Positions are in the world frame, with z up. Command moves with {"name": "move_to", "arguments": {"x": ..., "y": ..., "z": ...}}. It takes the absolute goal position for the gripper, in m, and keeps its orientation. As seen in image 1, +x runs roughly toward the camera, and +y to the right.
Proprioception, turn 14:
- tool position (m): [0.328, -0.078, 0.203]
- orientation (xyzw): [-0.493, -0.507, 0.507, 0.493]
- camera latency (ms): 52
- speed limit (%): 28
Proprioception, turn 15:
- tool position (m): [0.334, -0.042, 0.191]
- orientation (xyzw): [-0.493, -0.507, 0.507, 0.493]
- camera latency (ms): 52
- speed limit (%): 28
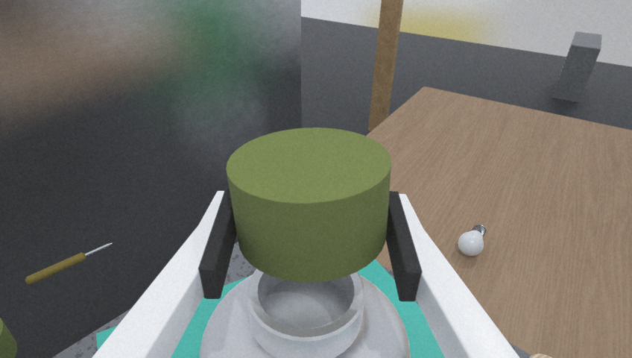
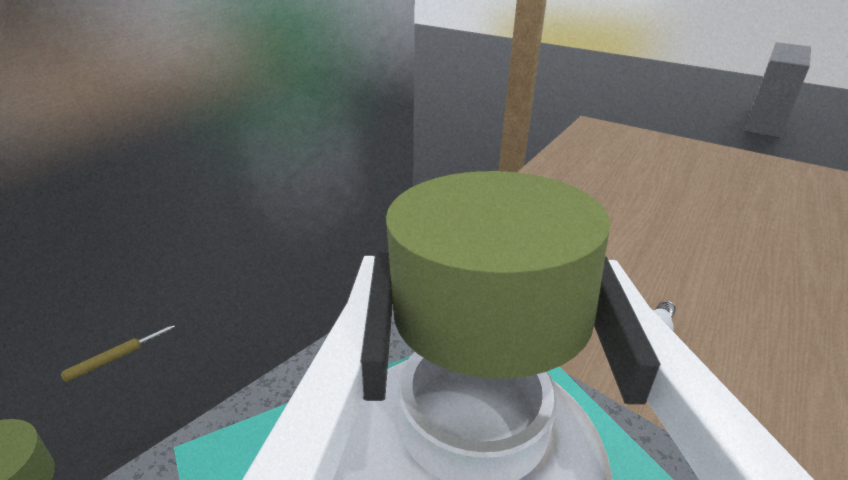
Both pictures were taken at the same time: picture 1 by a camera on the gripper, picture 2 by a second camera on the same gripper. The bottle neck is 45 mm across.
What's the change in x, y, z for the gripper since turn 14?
[0.006, 0.036, -0.012]
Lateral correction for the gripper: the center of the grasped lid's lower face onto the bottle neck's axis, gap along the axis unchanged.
{"name": "move_to", "arguments": {"x": 0.336, "y": -0.044, "z": 0.191}}
